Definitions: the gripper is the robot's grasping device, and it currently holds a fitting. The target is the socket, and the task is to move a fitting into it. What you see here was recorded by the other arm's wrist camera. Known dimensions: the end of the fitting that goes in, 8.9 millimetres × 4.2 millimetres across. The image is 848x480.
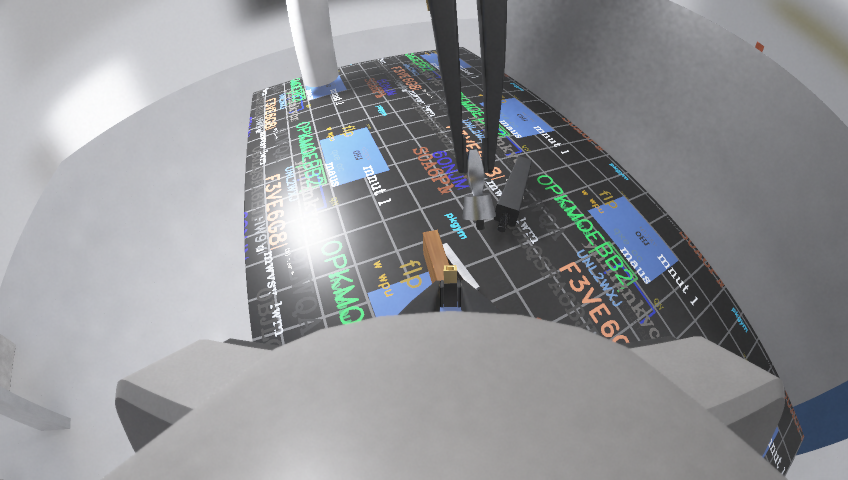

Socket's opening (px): (450, 267)
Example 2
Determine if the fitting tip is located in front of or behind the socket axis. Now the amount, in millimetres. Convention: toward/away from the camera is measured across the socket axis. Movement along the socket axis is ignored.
Unclear from this view: probably between 10 mm in front and 0 mm. A closer look or another angle would help.
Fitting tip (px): (480, 228)
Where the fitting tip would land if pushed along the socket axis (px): (480, 271)
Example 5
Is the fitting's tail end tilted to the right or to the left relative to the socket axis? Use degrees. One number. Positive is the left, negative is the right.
5
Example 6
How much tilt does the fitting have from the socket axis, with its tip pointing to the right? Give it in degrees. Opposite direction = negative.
5
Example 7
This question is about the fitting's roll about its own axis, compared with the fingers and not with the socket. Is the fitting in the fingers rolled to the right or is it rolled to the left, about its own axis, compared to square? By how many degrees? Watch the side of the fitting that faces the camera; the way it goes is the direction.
Hard to tell from this view: probably between 16 degrees left and 16 degrees right. I'd look again from closer, or from another side.
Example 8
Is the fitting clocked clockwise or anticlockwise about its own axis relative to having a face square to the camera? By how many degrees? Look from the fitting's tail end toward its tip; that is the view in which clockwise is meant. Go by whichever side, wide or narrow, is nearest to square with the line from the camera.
Unclear from this view: somewhere between 15 degrees clockwise and 17 degrees anticlockwise. A closer look or another angle would help.
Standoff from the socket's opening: 26 mm
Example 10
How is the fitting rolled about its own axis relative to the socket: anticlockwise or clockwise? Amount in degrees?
Can't tell exactly from this view: somewhere between 19 degrees clockwise and 13 degrees anticlockwise. I'd look again from closer, or from another side.
